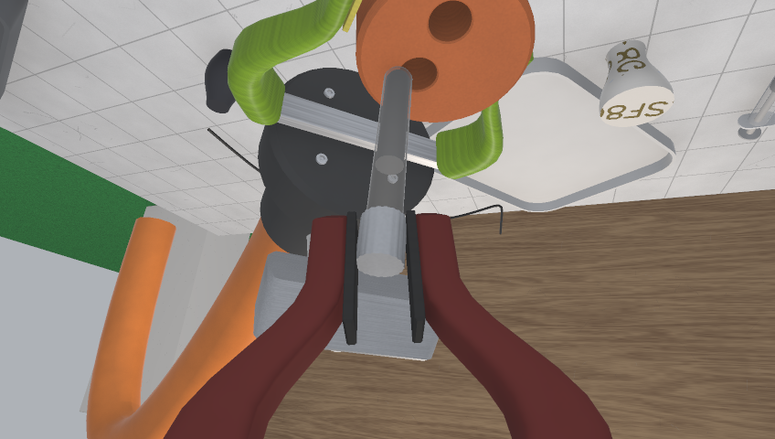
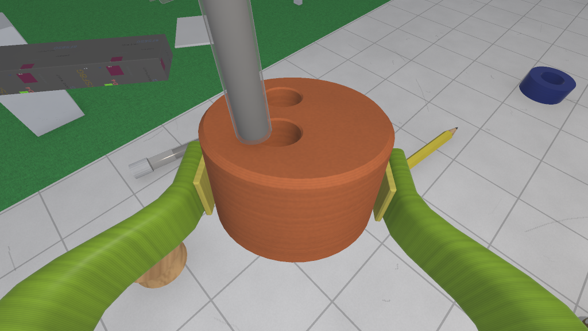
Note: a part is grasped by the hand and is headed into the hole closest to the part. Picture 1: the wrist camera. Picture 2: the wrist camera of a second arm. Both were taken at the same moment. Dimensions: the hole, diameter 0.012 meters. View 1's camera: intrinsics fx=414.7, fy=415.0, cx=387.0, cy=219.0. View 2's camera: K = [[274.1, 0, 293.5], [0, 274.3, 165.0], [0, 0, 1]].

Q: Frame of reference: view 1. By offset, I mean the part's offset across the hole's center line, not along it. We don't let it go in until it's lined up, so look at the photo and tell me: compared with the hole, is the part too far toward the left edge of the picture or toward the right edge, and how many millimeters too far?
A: Toward the left edge, 6.1 mm
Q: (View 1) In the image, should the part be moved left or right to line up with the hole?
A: Right
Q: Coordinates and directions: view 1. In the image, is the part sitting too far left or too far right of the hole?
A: Left
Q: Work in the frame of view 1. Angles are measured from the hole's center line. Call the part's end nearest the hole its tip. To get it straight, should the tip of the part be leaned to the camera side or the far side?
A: Lean it 2.2° to the camera side.
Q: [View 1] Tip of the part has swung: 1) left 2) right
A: 2
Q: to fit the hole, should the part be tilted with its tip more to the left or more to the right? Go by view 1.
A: left
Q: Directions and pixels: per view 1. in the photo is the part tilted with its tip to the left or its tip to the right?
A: right
